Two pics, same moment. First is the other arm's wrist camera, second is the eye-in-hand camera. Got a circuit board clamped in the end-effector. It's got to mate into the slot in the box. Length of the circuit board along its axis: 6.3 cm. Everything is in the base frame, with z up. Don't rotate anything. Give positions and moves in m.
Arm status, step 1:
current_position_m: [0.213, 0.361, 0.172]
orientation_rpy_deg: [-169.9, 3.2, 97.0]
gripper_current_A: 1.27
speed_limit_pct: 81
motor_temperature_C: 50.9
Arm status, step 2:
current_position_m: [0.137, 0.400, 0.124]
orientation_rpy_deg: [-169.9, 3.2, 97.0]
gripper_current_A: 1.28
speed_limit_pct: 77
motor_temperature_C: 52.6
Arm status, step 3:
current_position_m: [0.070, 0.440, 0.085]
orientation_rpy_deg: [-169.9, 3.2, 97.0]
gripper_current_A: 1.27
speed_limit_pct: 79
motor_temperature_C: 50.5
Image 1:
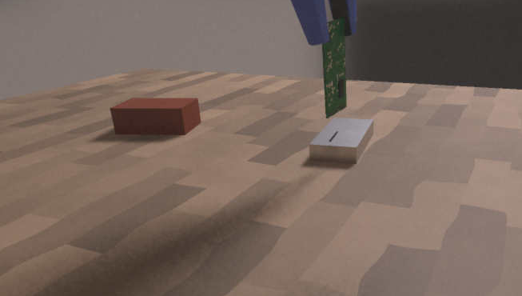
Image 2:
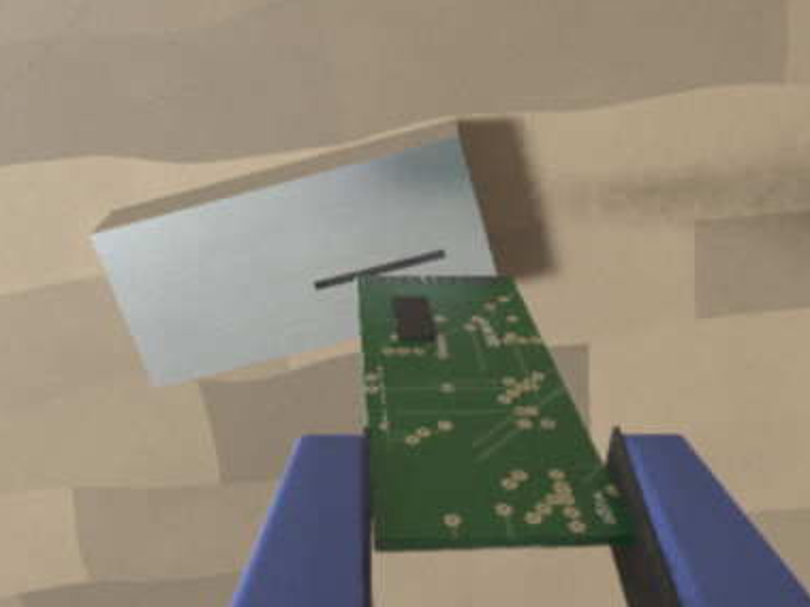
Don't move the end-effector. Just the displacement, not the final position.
[0.000, 0.000, 0.000]
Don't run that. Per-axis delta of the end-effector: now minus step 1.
[-0.143, 0.079, -0.087]
